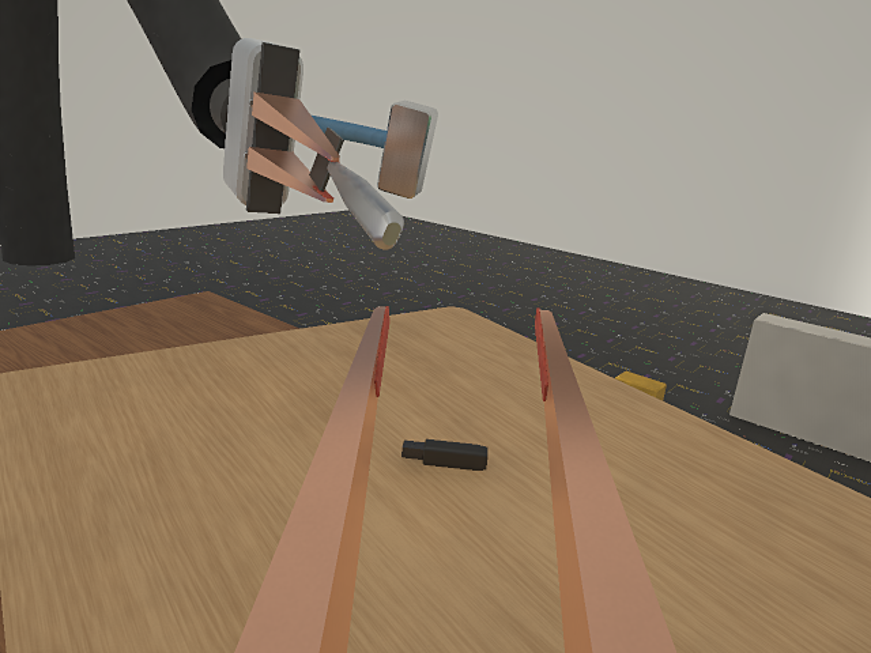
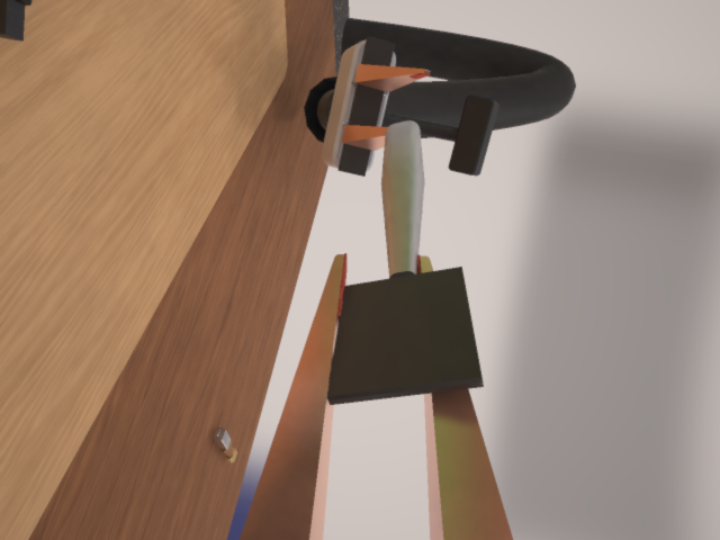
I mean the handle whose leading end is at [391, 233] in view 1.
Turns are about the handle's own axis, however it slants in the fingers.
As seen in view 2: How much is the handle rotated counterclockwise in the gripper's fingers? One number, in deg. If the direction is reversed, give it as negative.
13
